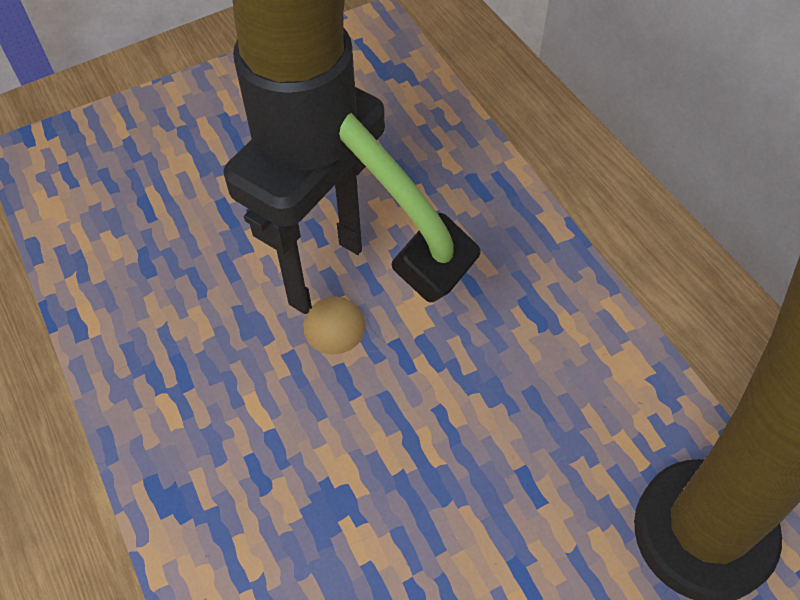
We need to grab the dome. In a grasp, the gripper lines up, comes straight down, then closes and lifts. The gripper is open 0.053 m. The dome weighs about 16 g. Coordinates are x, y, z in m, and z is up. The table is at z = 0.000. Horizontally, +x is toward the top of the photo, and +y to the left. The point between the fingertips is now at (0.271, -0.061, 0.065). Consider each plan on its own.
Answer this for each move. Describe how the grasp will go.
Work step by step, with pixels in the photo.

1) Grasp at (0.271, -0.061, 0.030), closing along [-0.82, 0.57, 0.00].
Open fingertips: (307, 327) and (351, 277)
Their height above the table: 0.030 m
Way in: clear.
Between the pads: nothing. They close 0.006 m short of it.
Answer: The fingers miss it, and close on air.

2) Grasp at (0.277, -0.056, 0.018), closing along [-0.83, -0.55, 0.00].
Open fingertips: (307, 278) and (343, 327)
Their height above the table: 0.018 m
Way in: a finger hits the dome at (342, 329).
Answer: A finger hits the dome on the way in.
